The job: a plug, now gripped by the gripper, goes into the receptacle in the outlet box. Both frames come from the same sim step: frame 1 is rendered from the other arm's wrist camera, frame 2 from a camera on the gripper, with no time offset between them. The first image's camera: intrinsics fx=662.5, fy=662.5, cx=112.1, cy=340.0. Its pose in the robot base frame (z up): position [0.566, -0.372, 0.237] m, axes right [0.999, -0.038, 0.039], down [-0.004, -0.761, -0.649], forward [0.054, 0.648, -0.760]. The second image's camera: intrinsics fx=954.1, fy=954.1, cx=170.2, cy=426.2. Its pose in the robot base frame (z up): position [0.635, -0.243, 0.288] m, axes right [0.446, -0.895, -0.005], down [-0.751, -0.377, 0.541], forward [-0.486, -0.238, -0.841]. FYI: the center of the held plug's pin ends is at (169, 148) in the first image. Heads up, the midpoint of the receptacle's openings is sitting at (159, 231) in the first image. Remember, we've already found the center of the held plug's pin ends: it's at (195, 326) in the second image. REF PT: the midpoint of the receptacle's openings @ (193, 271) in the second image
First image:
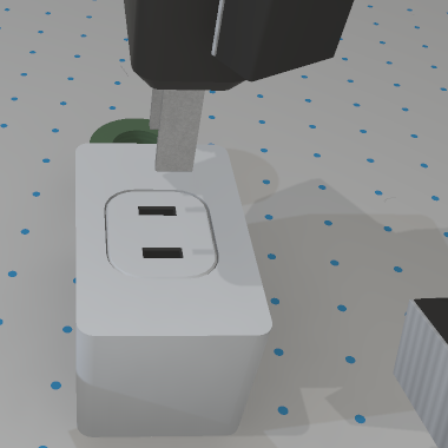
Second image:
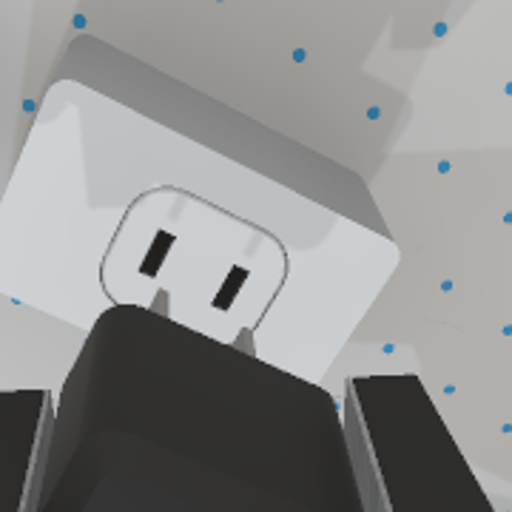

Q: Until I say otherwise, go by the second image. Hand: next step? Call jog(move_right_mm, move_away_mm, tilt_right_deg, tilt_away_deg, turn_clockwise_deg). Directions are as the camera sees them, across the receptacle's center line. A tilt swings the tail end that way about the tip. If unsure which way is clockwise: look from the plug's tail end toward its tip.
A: jog(0.0, 0.0, 0, 0, 0)

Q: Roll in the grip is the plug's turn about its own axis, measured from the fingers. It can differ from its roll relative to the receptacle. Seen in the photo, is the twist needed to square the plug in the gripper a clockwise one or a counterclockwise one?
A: It's a counterclockwise twist.
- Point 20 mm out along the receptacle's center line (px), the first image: (170, 142)
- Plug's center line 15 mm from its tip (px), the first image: (179, 66)
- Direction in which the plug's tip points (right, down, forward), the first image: [-0.04, 0.65, 0.76]
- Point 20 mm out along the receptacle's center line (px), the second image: (196, 331)
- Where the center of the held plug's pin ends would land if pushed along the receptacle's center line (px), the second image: (193, 271)
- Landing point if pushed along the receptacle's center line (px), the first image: (159, 231)
